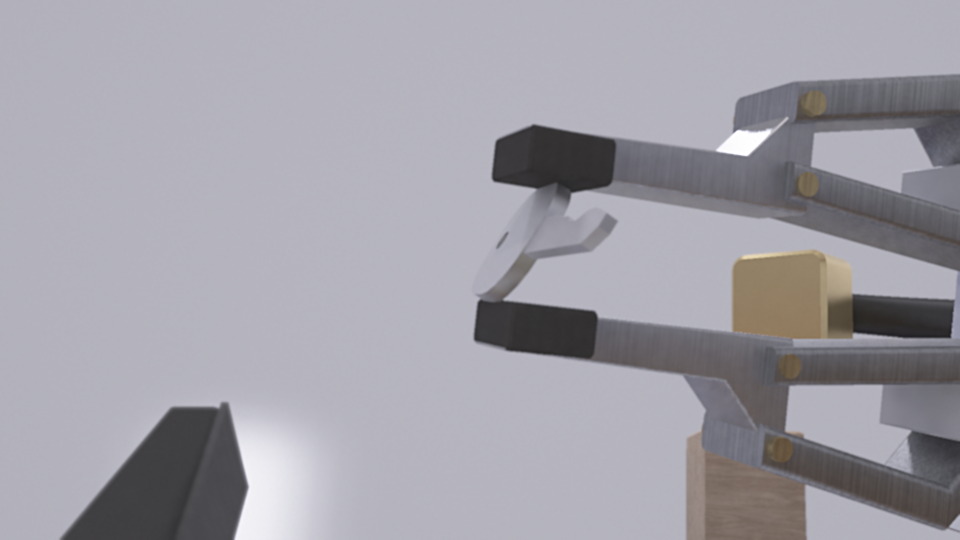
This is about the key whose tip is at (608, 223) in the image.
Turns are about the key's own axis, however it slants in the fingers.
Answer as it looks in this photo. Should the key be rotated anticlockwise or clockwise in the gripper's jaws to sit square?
anticlockwise

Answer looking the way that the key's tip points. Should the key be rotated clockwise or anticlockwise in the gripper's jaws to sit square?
clockwise

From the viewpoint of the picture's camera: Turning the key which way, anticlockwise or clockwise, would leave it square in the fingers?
anticlockwise

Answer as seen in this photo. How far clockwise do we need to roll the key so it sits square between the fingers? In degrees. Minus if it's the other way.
-27
